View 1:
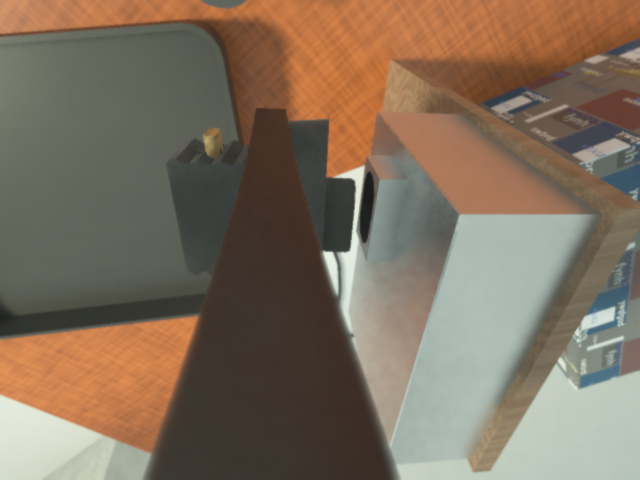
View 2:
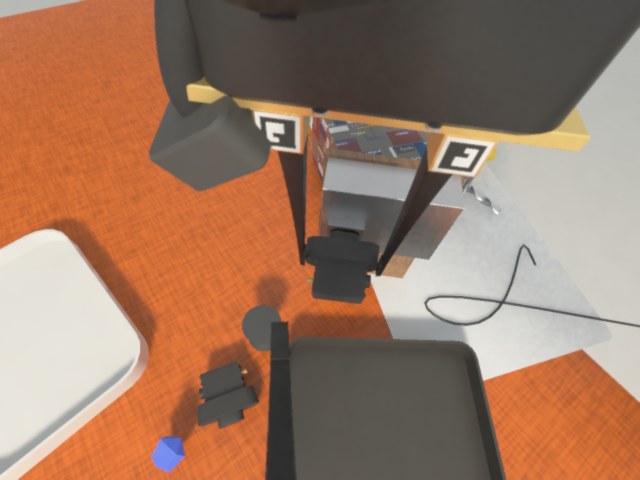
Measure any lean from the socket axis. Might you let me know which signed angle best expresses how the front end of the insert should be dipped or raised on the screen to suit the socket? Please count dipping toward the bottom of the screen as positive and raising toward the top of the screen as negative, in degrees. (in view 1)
-3°
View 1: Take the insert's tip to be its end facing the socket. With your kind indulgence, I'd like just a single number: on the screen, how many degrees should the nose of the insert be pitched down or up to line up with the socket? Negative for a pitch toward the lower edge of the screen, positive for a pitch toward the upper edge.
+3°
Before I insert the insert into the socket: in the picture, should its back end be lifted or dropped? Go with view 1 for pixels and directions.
Dropped
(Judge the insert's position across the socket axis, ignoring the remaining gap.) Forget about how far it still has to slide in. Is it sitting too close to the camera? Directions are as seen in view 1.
Yes
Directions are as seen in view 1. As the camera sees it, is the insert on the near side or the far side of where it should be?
the near side
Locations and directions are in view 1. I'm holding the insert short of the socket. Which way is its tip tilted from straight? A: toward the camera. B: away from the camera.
A
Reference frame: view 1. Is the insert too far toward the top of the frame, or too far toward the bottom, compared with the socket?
Too far toward the bottom
